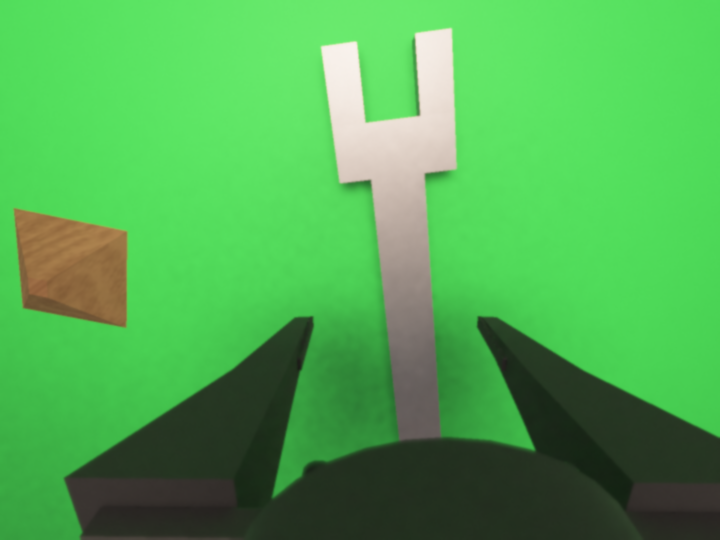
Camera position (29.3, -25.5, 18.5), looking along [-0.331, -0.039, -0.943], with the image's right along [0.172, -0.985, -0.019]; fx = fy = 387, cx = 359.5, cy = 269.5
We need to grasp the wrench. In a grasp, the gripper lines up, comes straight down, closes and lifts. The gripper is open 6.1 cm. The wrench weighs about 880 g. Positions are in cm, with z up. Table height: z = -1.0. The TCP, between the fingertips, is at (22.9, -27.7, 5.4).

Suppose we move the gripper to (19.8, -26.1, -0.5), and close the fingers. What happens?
A finger hits the wrench on the way in.
